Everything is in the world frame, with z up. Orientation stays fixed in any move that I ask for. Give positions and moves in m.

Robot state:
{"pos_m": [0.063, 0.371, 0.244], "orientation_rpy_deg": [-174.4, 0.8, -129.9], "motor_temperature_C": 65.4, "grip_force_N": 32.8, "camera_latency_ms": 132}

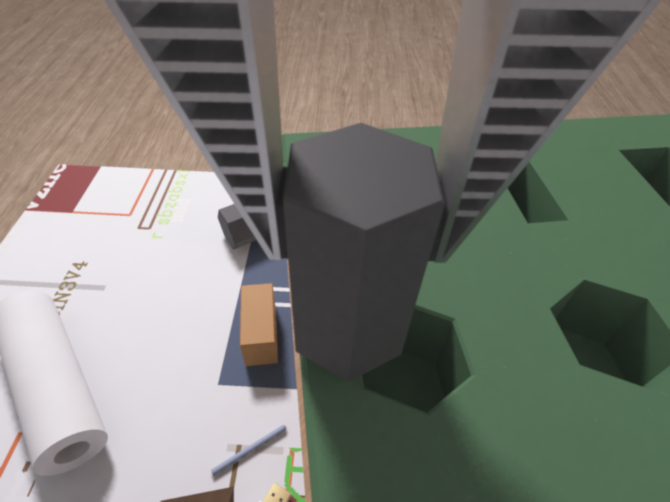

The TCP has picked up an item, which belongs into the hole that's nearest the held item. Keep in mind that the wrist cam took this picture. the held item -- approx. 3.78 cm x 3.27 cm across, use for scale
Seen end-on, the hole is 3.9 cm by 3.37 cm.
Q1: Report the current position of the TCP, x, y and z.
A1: [0.063, 0.371, 0.244]

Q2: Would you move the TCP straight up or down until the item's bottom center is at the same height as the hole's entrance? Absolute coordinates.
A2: [0.063, 0.371, 0.242]

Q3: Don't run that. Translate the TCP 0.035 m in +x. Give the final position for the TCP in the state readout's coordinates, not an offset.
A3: [0.098, 0.371, 0.244]
